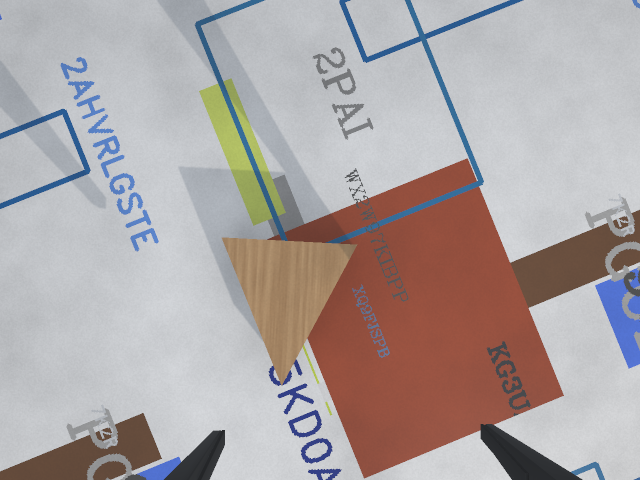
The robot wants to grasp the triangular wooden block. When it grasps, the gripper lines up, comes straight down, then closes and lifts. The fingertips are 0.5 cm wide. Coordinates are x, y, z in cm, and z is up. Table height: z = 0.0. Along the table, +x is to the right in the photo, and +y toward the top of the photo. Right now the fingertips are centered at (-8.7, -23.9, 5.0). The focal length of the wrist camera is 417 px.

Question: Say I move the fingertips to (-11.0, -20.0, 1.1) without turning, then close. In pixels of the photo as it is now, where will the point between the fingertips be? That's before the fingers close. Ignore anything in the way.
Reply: (286, 291)

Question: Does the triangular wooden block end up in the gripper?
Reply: Yes.

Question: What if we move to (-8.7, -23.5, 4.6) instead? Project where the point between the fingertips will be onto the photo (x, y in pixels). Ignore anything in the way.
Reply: (352, 416)

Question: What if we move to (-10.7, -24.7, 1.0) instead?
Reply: (294, 409)

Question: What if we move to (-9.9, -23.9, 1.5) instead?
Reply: (313, 393)

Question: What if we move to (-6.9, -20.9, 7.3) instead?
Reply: (434, 357)

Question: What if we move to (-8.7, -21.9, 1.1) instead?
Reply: (344, 340)

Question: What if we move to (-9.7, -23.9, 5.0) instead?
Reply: (319, 434)

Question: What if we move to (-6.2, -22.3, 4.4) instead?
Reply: (429, 374)

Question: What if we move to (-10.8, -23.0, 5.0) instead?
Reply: (283, 408)
